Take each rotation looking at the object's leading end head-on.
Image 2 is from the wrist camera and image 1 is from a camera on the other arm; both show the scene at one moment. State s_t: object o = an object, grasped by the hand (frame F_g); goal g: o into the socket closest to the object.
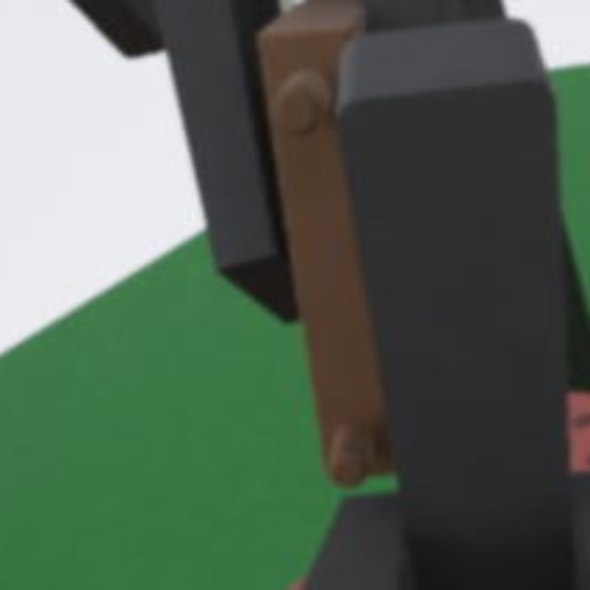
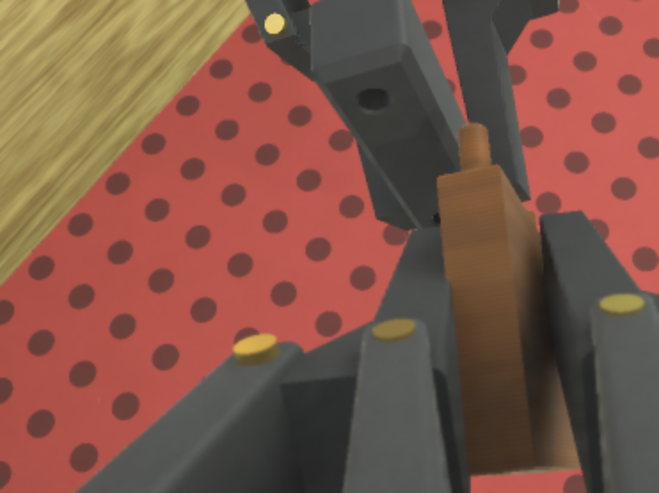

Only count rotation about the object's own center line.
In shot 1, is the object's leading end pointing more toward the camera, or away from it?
toward

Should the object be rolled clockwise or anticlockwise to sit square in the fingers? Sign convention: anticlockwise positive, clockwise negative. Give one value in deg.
11

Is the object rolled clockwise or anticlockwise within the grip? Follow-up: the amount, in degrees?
11° clockwise
